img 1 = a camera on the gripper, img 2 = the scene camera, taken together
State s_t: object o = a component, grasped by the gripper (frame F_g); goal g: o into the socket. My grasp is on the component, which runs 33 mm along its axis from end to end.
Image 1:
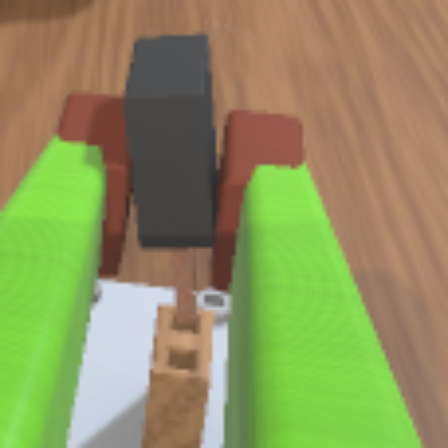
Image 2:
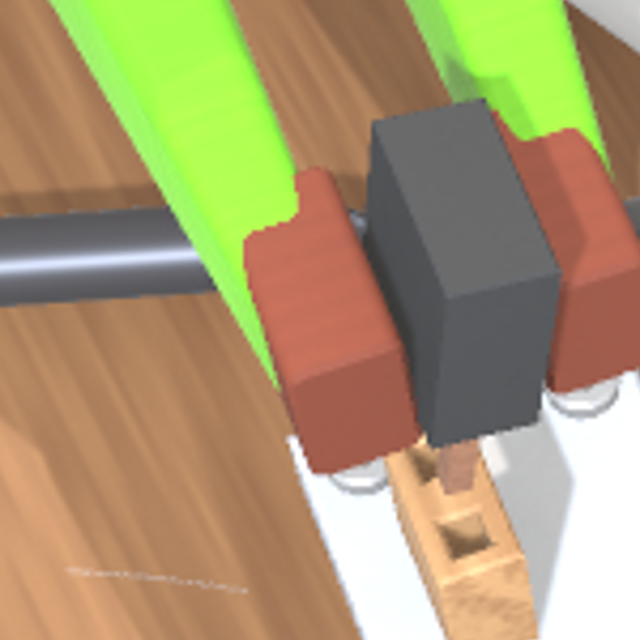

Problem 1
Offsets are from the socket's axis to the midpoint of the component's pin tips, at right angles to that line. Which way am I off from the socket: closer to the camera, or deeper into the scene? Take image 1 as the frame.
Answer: Closer to the camera.
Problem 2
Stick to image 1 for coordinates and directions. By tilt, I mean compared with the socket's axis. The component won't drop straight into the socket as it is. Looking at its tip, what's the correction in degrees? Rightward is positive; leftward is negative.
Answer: -10°
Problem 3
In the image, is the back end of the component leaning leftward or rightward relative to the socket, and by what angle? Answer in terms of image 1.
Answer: Leftward, 10°
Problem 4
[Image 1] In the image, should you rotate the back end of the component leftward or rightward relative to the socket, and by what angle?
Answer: Rightward, 10°
